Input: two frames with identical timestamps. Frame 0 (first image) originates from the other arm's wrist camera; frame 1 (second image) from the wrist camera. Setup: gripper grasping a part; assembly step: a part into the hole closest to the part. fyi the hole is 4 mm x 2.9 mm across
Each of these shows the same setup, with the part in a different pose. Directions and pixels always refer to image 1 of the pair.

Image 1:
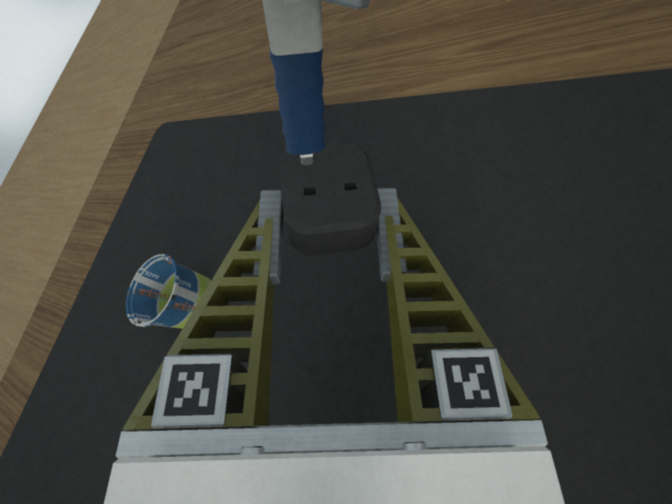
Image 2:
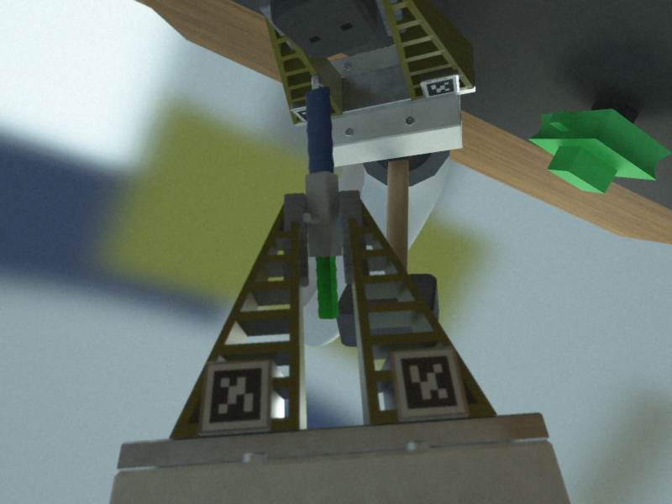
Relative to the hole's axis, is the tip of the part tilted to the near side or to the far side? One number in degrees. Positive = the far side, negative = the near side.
0.2
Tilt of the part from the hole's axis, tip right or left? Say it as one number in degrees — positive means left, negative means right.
-0.4
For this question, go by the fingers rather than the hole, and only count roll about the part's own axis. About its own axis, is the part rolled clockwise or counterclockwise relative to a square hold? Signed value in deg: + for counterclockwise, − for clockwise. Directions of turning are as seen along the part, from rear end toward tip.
29.6
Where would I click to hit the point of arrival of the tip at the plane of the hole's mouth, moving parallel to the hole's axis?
[309, 190]
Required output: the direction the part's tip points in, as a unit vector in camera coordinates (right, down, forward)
[-0.01, 0.43, 0.90]

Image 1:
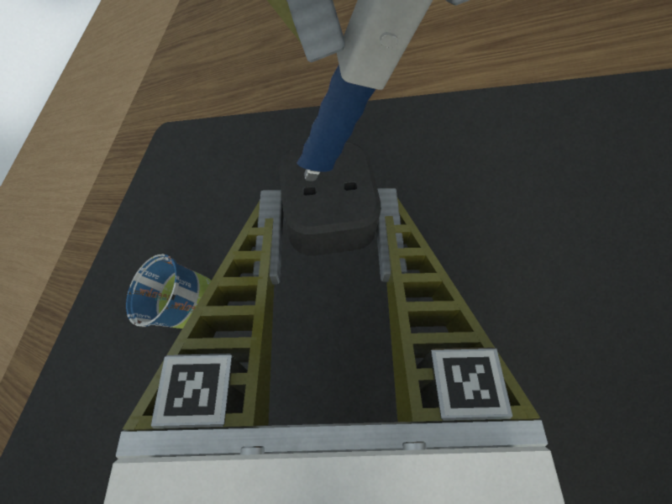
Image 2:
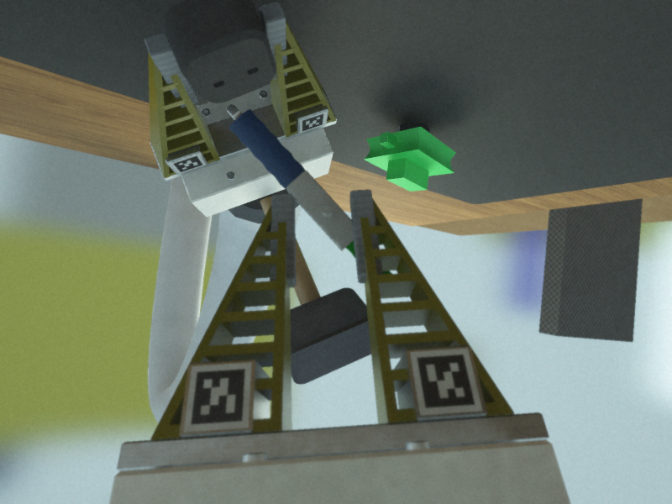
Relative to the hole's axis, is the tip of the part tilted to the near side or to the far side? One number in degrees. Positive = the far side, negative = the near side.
-1.0
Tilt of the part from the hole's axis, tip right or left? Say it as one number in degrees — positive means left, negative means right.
19.9
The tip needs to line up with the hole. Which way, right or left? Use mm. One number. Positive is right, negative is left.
-0.2
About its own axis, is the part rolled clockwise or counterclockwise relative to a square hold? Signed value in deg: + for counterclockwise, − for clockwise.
0.3
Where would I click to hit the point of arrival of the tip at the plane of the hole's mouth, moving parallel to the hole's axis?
[310, 194]
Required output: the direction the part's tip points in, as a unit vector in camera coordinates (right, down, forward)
[-0.35, 0.45, 0.82]

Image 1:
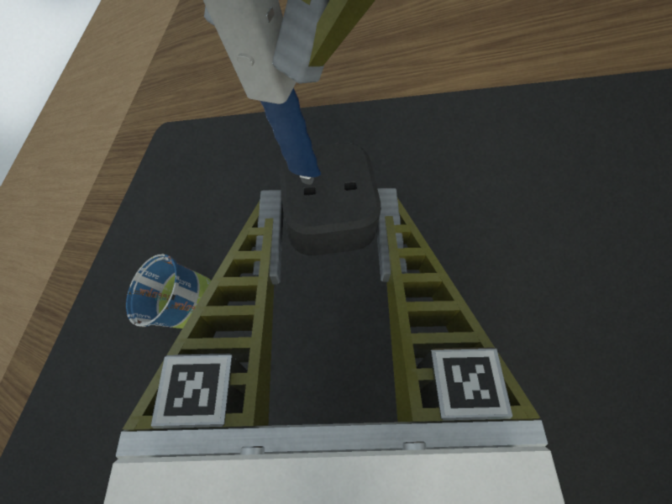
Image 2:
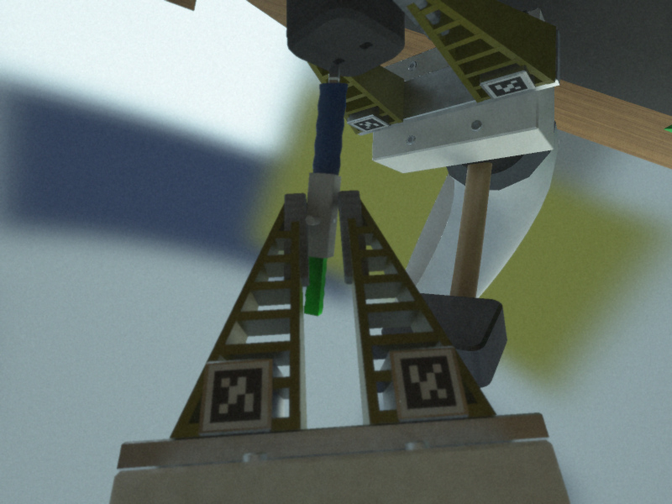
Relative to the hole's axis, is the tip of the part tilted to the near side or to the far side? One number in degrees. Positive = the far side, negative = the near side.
0.5
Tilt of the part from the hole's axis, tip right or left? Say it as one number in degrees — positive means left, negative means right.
-9.2
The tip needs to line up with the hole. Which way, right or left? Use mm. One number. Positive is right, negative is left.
0.1
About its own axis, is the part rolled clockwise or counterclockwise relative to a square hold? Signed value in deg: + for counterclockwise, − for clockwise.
20.7
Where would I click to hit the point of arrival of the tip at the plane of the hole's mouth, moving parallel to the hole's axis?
[309, 186]
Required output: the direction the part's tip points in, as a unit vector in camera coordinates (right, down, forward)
[0.14, 0.40, 0.90]

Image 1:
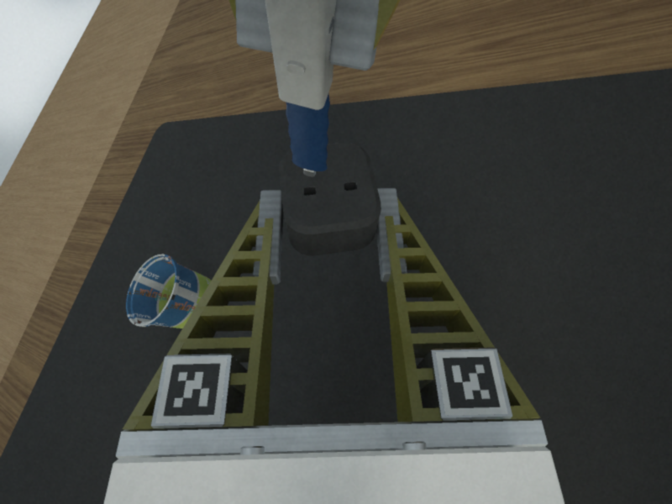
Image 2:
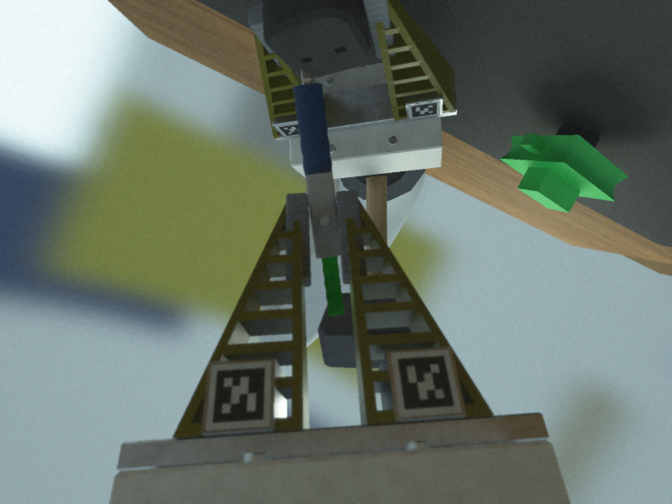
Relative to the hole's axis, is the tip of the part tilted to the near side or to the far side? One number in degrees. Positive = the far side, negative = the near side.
8.7
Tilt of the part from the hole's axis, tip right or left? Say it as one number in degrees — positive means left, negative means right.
1.0
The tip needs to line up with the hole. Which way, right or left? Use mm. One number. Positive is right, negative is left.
-0.6
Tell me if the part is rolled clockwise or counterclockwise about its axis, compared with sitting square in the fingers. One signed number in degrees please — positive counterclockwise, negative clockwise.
-0.3
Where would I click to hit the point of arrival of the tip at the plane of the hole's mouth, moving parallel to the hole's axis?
[310, 182]
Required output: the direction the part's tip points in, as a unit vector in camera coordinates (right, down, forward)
[-0.05, 0.29, 0.96]

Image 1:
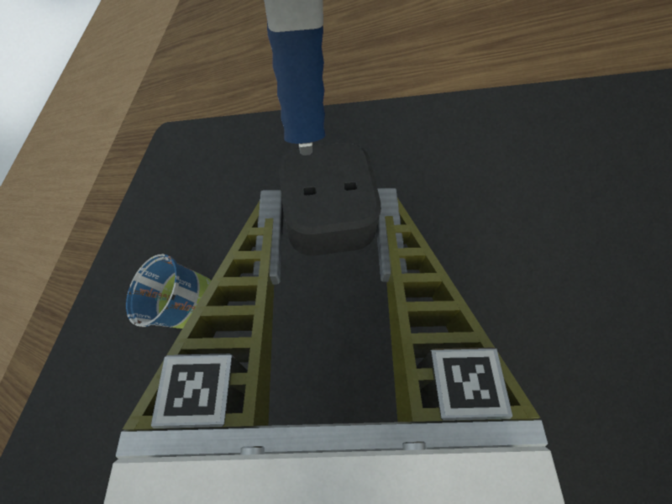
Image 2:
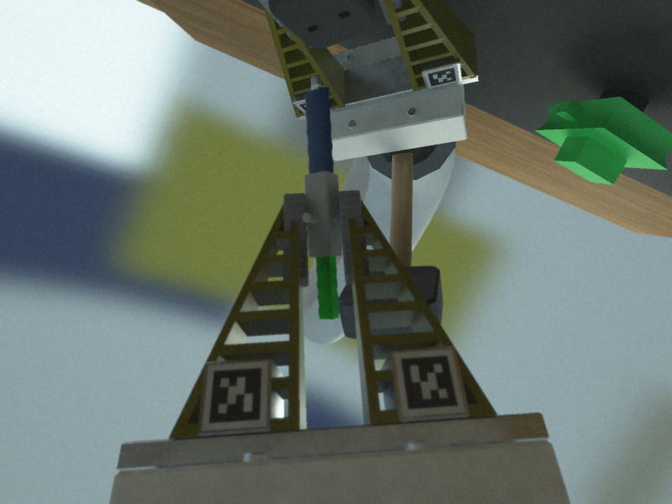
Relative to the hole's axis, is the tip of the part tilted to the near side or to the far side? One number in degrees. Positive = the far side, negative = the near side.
-0.2
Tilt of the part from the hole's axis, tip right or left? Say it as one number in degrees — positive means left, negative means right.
0.0
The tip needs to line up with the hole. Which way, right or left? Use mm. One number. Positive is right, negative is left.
0.0
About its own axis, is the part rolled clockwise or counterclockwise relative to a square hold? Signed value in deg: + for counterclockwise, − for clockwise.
31.3
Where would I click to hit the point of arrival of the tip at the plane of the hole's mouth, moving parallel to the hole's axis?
[309, 190]
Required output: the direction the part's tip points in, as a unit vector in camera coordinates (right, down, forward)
[-0.01, 0.43, 0.90]

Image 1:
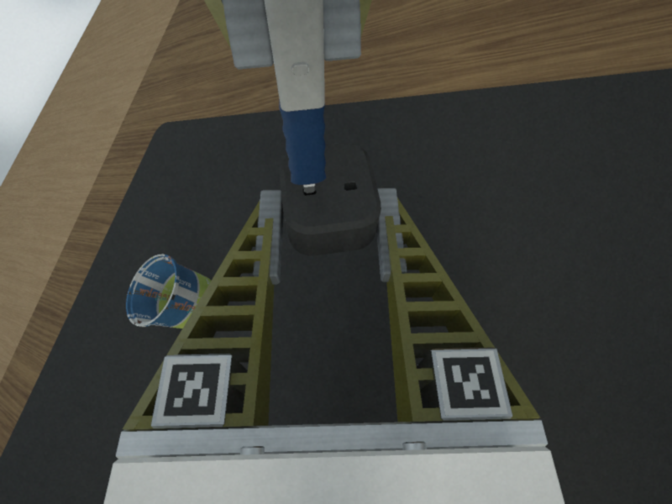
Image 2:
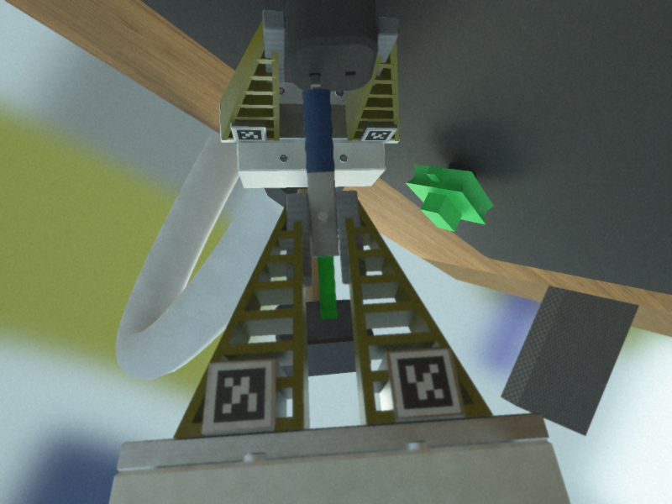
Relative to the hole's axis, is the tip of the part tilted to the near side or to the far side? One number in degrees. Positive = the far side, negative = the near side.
0.0
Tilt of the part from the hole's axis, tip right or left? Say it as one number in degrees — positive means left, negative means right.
0.0
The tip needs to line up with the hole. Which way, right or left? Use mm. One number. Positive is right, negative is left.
0.0
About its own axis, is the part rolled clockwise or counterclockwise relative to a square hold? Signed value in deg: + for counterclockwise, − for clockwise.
0.0
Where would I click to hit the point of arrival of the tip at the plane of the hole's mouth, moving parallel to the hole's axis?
[309, 190]
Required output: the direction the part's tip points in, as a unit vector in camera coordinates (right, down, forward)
[-0.01, 0.43, 0.90]
